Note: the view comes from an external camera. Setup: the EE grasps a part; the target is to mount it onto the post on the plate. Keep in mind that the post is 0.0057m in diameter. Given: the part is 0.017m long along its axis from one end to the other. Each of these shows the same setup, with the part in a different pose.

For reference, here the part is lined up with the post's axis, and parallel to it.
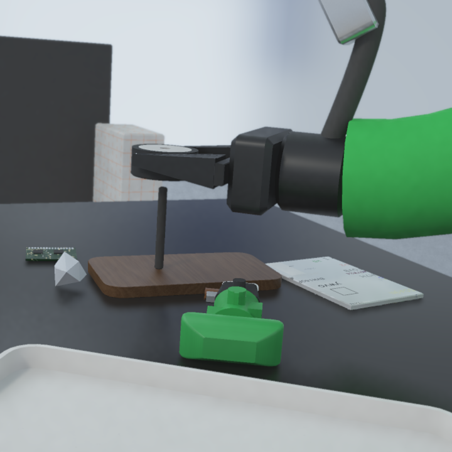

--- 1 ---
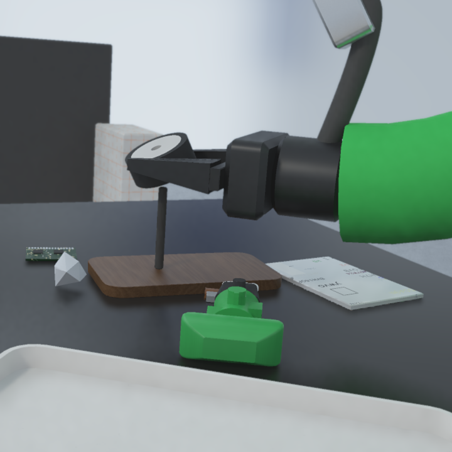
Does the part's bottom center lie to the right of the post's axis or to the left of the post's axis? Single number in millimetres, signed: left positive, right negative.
-1.6
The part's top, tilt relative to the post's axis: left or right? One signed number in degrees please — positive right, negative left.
-25
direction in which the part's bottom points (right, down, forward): [0.34, 0.84, 0.42]
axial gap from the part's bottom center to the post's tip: 9.7 mm

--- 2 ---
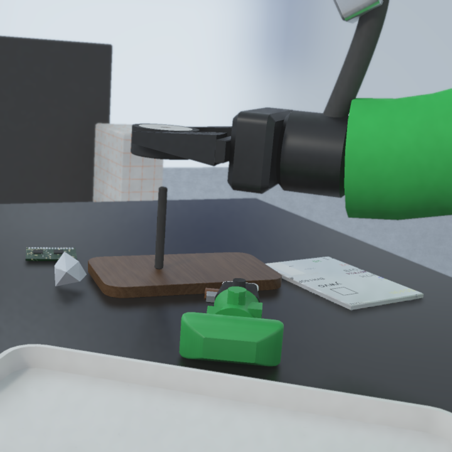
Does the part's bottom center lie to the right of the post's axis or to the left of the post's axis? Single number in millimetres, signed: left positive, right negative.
0.5
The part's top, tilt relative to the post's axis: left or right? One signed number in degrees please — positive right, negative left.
1
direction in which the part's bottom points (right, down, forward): [-0.08, 0.97, 0.22]
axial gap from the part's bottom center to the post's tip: 20.5 mm

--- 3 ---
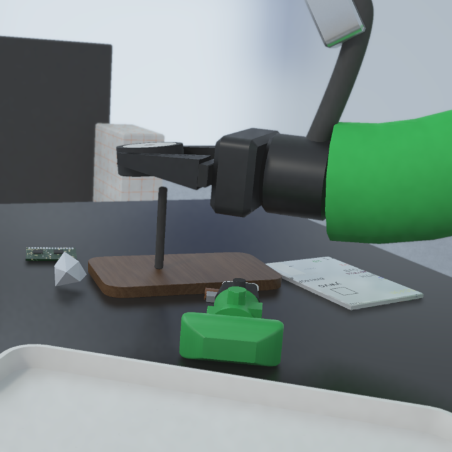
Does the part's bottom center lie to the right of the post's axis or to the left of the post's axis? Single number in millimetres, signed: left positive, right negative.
7.7
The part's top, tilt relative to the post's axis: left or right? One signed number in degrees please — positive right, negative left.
-7
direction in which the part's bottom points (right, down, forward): [0.05, 0.98, 0.19]
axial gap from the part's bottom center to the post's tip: 9.0 mm
